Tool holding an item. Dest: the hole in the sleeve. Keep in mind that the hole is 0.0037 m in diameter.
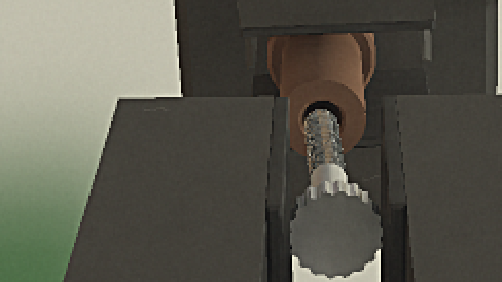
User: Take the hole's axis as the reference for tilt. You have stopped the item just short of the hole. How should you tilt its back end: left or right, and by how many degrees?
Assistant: Left, 3°
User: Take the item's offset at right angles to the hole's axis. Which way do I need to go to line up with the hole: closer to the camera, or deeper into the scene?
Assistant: Deeper into the scene.
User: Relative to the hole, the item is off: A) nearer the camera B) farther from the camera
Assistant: A
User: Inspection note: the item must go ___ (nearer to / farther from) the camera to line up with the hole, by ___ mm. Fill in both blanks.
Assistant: Farther from, 3.5 mm
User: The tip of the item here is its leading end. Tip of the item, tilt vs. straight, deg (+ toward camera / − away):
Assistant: -2°
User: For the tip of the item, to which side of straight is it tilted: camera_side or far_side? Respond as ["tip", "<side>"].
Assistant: ["tip", "far_side"]
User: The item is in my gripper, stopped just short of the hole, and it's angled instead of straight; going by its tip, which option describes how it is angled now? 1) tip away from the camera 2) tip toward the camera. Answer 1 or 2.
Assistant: 1
